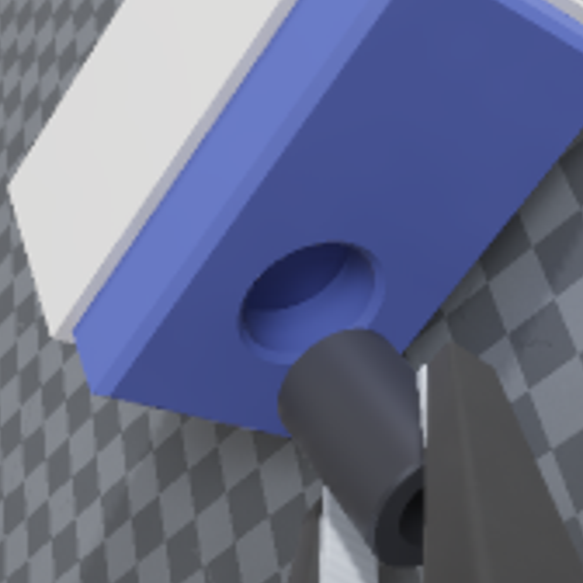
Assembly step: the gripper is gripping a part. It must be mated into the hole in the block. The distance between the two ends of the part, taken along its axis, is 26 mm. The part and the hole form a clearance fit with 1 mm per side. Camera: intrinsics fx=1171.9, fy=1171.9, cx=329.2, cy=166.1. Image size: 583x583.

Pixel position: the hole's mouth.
(313, 304)
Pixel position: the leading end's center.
(338, 385)
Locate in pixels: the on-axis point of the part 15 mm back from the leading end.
(392, 454)
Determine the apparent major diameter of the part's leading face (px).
135 px
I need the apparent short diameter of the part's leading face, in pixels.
92 px
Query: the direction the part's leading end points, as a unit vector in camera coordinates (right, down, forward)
[-0.46, -0.44, 0.78]
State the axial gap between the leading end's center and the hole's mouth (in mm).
13 mm
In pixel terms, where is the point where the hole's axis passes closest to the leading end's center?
(347, 365)
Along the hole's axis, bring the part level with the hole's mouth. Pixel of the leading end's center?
(305, 324)
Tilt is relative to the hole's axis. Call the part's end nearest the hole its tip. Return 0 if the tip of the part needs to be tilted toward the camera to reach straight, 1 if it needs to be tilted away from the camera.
0
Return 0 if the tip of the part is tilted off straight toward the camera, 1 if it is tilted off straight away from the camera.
1
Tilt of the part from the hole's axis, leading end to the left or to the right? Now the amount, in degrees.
left, 8 degrees
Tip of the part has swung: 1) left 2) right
1
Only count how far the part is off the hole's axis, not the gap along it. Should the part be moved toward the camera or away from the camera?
toward the camera
